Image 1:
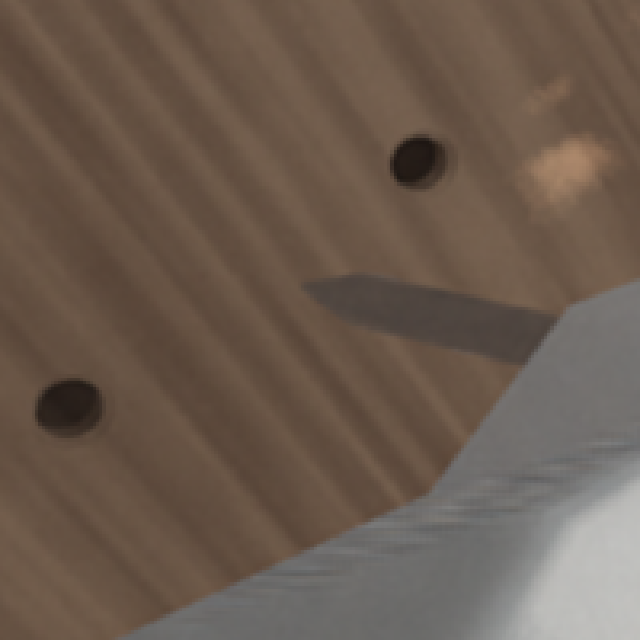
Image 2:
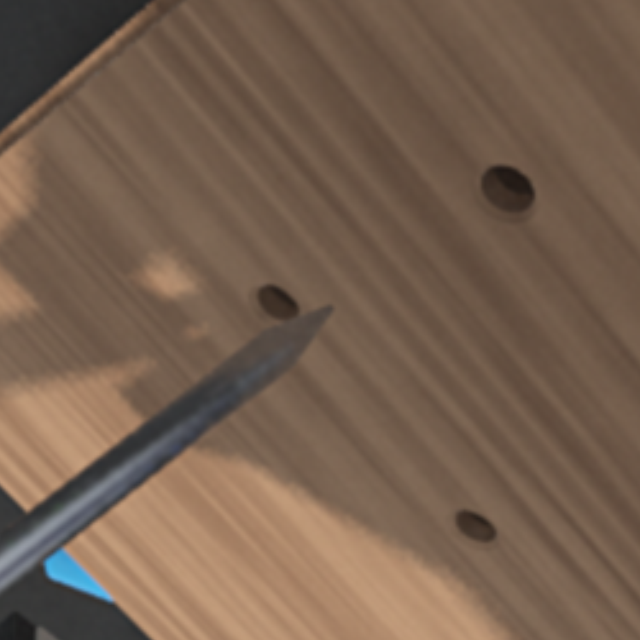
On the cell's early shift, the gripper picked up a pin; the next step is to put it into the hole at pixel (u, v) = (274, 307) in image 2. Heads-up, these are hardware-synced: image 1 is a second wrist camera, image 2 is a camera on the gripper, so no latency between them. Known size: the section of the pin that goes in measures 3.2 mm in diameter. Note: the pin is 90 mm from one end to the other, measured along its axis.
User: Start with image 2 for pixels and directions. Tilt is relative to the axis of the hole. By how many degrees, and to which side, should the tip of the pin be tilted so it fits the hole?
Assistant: 14° to the left
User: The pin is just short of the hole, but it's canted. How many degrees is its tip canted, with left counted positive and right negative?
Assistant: -14°
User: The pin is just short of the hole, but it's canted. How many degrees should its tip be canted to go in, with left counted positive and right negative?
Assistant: +14°
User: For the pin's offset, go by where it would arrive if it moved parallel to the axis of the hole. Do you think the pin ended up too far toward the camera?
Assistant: Yes
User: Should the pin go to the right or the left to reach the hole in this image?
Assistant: The left
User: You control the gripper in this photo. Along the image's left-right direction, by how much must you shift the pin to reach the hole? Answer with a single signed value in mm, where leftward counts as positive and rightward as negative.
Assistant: +3.1 mm
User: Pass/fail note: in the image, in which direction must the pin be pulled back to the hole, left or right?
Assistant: Left
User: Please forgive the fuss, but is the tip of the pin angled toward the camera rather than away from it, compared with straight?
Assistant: Yes
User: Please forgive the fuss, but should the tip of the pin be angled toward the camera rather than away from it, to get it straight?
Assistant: No
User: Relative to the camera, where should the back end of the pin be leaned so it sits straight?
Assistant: Toward the camera
